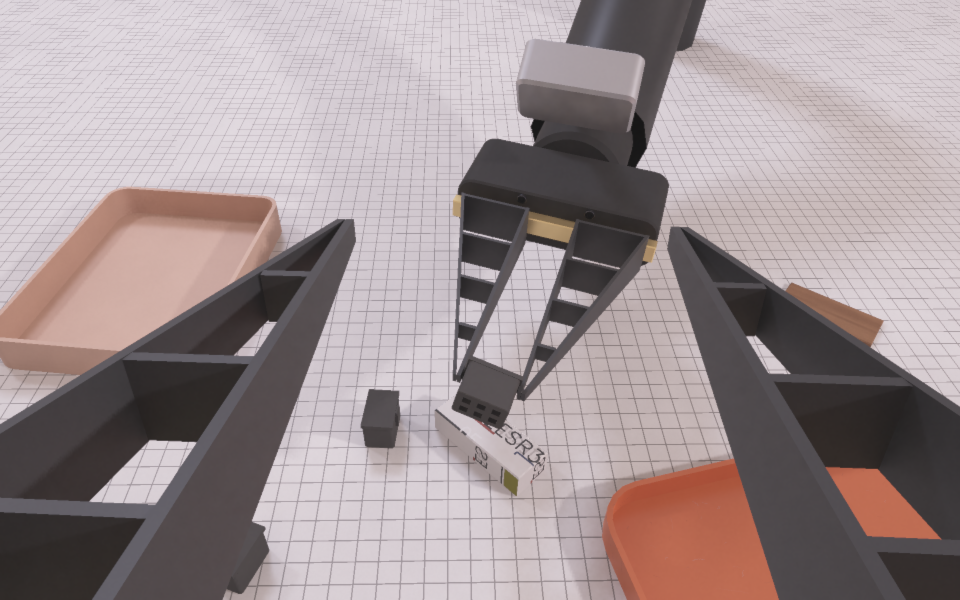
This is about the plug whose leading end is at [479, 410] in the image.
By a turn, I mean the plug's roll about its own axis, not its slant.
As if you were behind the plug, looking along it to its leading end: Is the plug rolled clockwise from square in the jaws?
No
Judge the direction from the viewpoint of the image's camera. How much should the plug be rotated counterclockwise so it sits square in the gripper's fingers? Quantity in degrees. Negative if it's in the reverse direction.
+11
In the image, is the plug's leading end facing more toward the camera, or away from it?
Toward
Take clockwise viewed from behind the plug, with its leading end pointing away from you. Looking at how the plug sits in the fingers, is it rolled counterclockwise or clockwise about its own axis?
Counterclockwise
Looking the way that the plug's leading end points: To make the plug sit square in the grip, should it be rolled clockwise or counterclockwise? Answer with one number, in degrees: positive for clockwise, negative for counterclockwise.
+11
